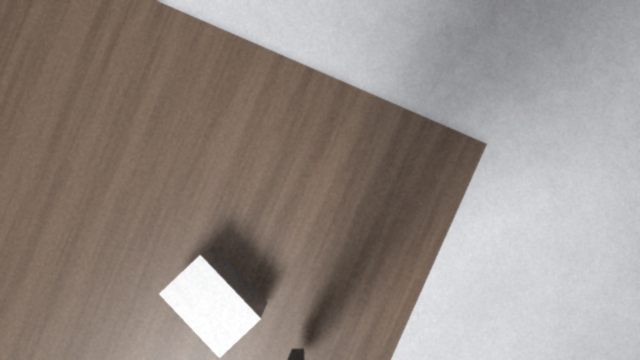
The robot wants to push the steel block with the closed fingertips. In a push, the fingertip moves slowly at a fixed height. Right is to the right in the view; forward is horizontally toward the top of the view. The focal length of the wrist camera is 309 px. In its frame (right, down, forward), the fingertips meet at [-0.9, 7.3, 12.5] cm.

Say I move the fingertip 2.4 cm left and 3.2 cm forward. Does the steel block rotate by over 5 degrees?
Yes
